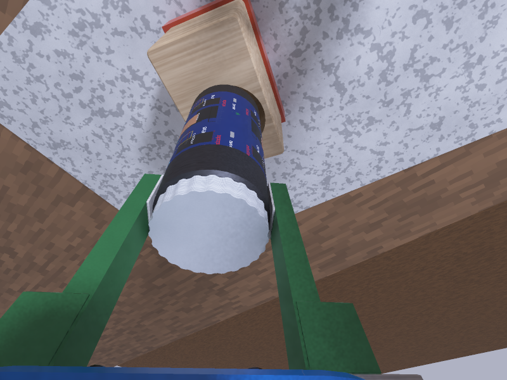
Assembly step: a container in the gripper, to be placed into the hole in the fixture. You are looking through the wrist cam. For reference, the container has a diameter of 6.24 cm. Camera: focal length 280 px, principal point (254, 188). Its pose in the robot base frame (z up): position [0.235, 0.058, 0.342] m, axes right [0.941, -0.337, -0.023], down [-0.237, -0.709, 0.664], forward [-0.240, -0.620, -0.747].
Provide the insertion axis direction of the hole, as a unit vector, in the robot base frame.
[0.00, 0.00, -1.00]
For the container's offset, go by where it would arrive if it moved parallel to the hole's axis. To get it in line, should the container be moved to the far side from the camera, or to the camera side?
To the far side from the camera, 4.2 mm.
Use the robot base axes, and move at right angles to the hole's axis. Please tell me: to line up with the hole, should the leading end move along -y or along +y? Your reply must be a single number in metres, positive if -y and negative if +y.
0.0059
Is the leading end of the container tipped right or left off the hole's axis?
Left
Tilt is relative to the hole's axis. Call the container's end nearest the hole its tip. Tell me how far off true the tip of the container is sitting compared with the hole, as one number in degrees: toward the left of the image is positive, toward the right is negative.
2°
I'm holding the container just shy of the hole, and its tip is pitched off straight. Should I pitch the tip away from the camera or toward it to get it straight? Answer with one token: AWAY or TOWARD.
TOWARD
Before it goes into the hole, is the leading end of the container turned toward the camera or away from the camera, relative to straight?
away
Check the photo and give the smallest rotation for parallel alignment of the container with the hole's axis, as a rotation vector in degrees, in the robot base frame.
[3, -4, 0]
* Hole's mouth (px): (230, 120)
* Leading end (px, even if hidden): (225, 118)
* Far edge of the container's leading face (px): (220, 146)
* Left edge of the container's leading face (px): (193, 111)
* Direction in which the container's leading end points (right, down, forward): [-0.03, -0.60, 0.80]
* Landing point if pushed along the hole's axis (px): (226, 115)
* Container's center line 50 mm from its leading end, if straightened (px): (219, 148)
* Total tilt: 5°
